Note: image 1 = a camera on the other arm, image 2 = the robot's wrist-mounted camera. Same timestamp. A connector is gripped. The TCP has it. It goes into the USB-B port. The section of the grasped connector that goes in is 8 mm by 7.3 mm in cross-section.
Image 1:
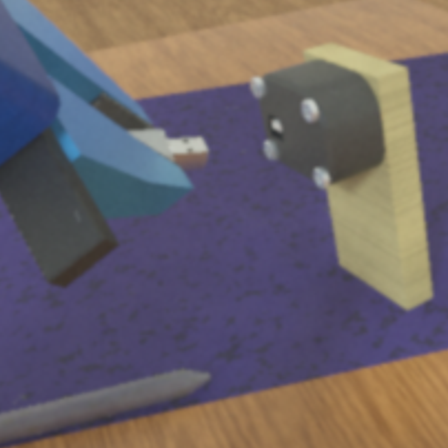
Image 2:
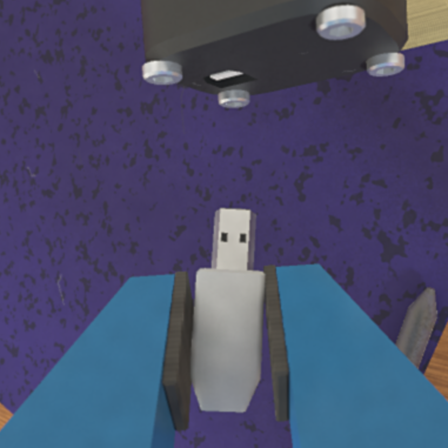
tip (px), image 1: (202, 152)
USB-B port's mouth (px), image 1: (275, 127)
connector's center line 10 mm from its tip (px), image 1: (171, 154)
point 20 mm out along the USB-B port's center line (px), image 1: (219, 145)
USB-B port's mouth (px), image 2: (227, 79)
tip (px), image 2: (235, 213)
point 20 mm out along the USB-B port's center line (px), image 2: (235, 183)
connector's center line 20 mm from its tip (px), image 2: (229, 315)
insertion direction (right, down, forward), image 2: [-0.07, -1.00, -0.06]
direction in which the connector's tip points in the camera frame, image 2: [0.04, -0.99, 0.17]
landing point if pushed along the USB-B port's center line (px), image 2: (226, 80)
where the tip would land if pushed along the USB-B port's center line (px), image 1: (274, 128)
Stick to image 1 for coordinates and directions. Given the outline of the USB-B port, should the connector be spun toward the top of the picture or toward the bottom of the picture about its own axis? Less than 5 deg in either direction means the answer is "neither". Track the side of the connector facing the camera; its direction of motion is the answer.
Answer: up
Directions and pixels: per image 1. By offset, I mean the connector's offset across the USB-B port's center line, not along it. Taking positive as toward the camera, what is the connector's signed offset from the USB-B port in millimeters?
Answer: -0.7 mm
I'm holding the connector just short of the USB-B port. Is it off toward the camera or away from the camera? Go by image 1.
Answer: It's off away from the camera.
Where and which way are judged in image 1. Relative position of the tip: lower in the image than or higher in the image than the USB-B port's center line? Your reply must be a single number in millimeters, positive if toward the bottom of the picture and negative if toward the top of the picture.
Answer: 0.2
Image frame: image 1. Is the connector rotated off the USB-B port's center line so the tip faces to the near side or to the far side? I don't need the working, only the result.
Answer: far side
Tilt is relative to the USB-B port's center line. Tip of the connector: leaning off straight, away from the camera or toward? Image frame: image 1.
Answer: Away
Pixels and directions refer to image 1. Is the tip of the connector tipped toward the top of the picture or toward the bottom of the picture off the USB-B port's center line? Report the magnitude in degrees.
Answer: down, 13 deg
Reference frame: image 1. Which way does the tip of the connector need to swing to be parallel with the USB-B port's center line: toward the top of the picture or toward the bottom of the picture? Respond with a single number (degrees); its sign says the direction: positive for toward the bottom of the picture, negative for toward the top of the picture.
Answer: -13
